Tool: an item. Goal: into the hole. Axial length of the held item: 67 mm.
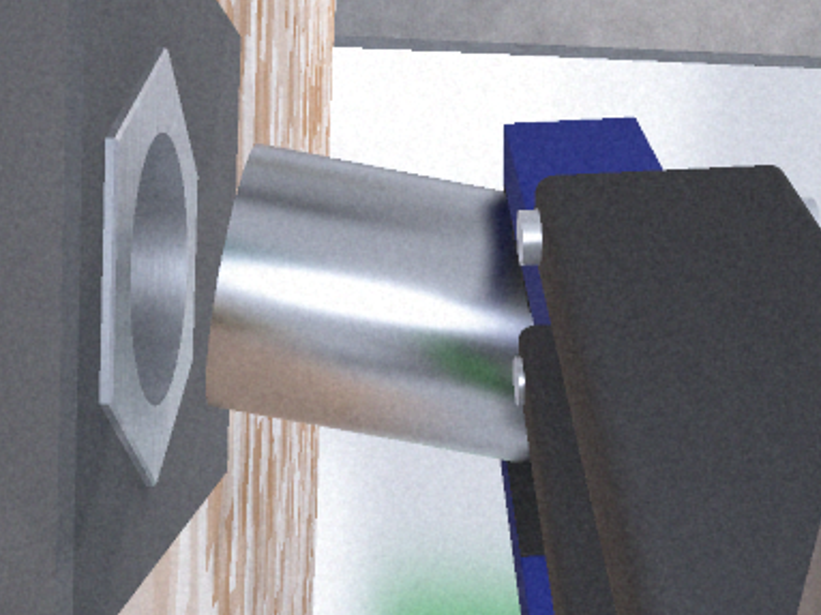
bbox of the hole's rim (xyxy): [130, 132, 187, 405]
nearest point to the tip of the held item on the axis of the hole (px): (233, 273)
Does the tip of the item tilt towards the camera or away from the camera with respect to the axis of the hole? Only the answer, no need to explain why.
towards
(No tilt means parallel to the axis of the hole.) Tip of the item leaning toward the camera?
Yes
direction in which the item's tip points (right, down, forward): [-0.98, -0.18, -0.04]
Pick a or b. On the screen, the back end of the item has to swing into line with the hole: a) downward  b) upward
b
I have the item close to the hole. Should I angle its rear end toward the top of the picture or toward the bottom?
Top
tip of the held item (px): (235, 275)
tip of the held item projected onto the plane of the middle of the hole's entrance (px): (165, 272)
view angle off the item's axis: 83.8°
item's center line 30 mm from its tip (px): (461, 317)
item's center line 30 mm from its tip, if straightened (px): (465, 284)
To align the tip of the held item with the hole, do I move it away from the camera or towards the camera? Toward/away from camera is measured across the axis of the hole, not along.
towards
